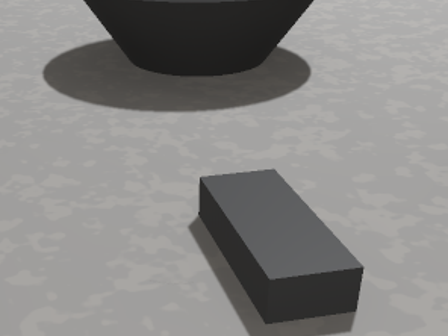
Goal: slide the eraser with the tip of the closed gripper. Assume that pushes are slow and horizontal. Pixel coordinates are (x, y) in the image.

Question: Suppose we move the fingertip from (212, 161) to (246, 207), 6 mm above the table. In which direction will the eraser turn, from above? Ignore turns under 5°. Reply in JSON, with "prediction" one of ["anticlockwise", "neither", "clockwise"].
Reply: {"prediction": "neither"}
